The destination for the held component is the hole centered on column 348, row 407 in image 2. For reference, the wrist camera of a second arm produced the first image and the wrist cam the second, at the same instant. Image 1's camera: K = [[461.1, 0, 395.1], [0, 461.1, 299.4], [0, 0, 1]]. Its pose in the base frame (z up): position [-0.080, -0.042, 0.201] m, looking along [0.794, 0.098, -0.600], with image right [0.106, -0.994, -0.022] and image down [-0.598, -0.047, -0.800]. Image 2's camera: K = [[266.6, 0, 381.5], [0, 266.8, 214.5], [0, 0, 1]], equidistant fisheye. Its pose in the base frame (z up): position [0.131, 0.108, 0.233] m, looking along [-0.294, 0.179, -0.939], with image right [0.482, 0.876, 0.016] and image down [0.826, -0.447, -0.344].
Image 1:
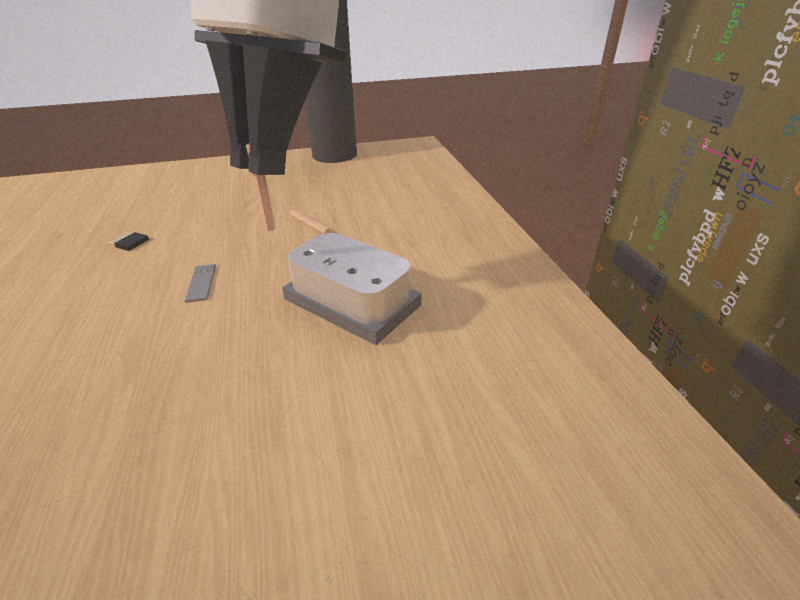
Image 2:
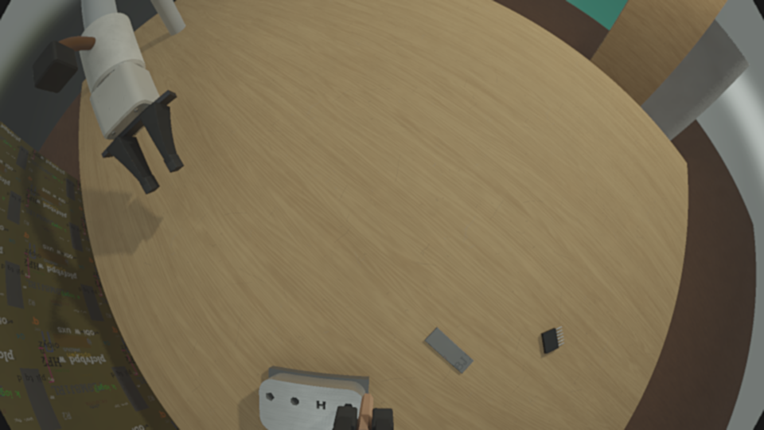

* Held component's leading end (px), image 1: (270,229)
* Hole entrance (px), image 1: (308,252)
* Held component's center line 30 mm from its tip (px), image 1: (261,186)
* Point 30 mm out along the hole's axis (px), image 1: (302,213)
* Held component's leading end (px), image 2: (367,397)
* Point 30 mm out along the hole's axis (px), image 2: (343,423)
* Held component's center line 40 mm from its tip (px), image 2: (364,421)
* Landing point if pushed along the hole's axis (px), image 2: (368,388)
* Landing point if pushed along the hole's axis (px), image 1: (275,257)
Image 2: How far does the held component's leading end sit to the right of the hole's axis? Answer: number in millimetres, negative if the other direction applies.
11.5
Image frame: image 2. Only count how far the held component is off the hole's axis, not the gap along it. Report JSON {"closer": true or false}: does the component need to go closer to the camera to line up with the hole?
{"closer": false}
